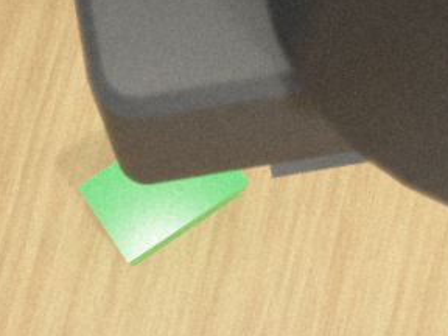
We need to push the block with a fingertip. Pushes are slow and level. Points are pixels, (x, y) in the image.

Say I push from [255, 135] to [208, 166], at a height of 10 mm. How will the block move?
It slides along with almost no turn.
